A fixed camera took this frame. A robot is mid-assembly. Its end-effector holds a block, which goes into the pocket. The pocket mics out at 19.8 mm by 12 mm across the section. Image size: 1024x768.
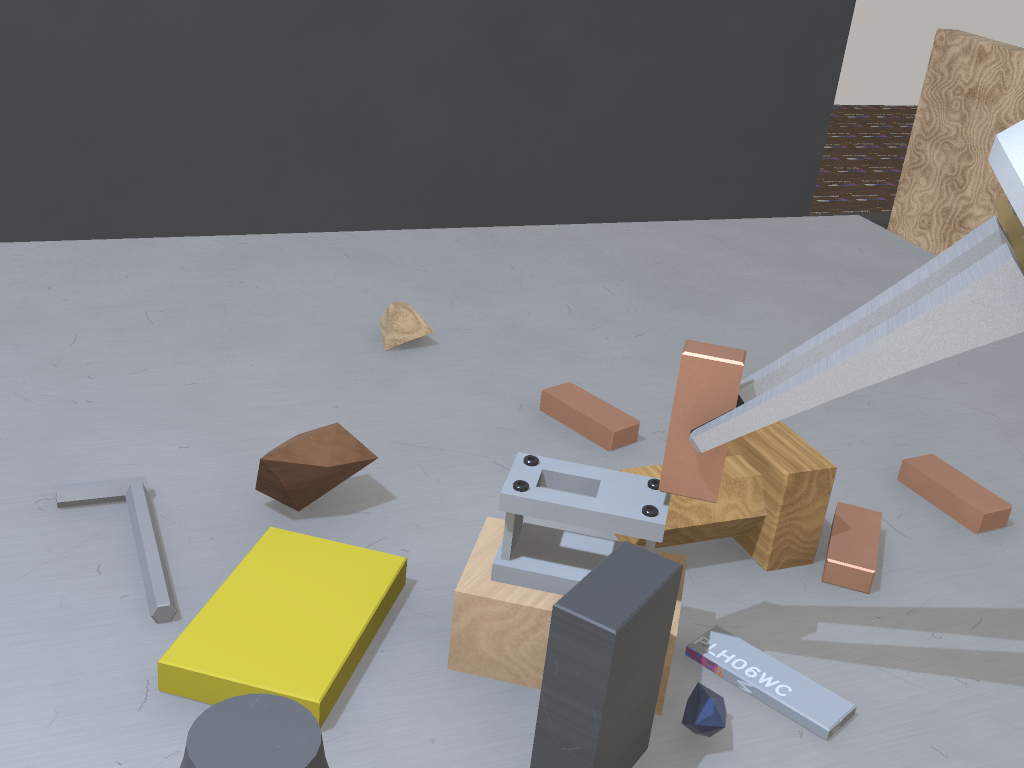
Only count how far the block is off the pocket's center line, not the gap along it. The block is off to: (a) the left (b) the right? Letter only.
b
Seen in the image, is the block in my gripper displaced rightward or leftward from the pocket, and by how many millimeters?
Rightward, 39 mm
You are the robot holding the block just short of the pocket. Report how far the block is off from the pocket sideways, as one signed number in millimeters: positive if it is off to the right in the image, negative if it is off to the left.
+39 mm
